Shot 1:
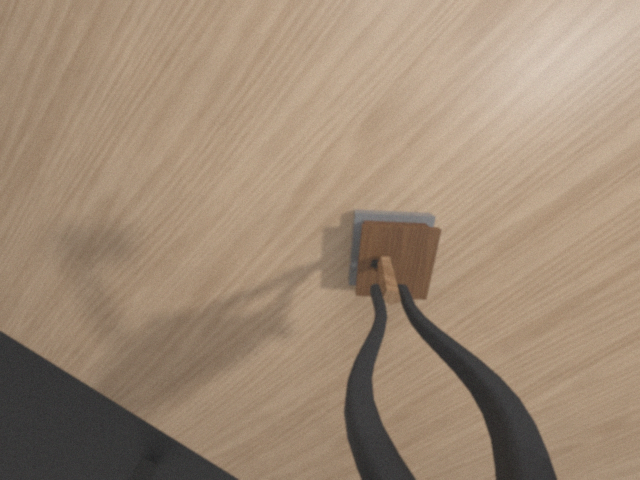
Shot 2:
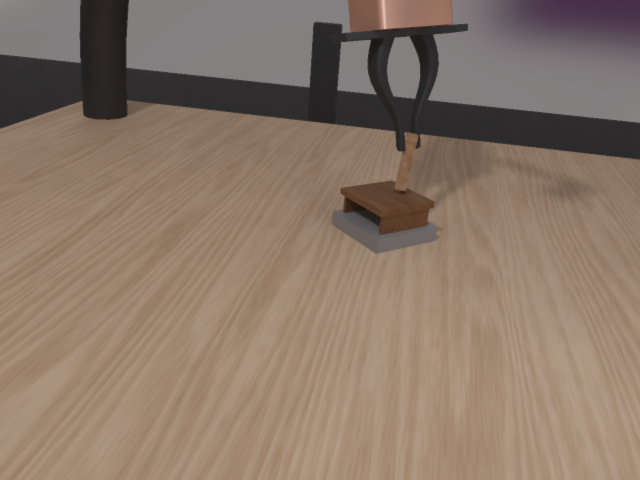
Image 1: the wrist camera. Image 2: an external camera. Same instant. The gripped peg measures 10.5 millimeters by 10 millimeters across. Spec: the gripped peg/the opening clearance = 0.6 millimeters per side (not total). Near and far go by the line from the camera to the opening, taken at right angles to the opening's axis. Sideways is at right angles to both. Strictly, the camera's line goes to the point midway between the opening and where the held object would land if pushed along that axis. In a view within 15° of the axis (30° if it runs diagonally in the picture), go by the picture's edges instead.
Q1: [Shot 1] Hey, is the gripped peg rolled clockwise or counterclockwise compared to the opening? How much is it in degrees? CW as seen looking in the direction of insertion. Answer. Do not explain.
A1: counterclockwise, 1°
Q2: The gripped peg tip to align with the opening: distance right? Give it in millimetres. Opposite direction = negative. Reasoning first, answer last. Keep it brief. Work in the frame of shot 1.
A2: Tip at (384, 261), opening at (376, 265)
Gap along the axis ≈ 5.6 mm
Pushed straight in, it lands at (383, 258)
Its miss has a component of 8.7 px right
Scale that way ≈ 1.29 px/mm
Offset = 8.7 / 1.29 = 6.7 mm
Answer: -6.7
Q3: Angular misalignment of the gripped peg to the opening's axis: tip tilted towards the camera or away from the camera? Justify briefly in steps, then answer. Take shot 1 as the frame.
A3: Tip at (384, 261)
30 mm back along its center line: (388, 281)
If it were straight, that would be at (394, 281)
The difference has a component of 2.1 px towards the camera
At about 1.35 px/mm, that's 2.1 / 1.35 = 1.6 mm
Its tail end leans asin(1.6 / 30) = 3° that way, so its tip points away from the camera
Answer: away
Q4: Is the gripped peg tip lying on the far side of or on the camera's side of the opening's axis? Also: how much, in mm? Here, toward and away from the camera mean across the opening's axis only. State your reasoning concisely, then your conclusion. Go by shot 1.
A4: Shot 1: tip at (384, 261), opening at (376, 265)
Shot 2: tip at (400, 188), opening at (399, 192)
Let g be the gap along the axis, d the offset away from shot 1's camera, and s the offset to the right in shot 1
s ≈ 6.7 mm
In shot 1 it looks -0.4 mm out along the axis: 0.46 g + 0.89 d - 0.03 s = -0.4
In shot 2 it looks 2.9 mm out along the axis: 0.95 g + 0.12 d - 0.3 s = 2.9
Solving: g = 5.6 mm, d = -3.1 mm
Answer: camera's side, 3.1 mm
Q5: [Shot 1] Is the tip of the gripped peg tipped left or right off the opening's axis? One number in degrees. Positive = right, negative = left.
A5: +6
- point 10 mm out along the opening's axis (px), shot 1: (379, 271)
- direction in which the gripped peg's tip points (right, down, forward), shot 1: [0.17, -0.33, 0.93]
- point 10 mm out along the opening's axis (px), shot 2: (400, 181)
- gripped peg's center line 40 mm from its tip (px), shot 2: (409, 144)
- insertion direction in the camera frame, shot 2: [-0.07, 0.91, 0.41]
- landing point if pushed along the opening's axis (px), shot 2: (399, 194)
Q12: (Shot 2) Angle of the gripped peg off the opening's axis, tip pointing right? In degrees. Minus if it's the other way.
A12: -5
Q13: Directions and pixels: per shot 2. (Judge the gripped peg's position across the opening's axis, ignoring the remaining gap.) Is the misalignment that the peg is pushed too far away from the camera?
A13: No
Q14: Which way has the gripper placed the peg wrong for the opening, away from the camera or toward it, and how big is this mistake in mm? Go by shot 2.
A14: Toward the camera, 7.4 mm.
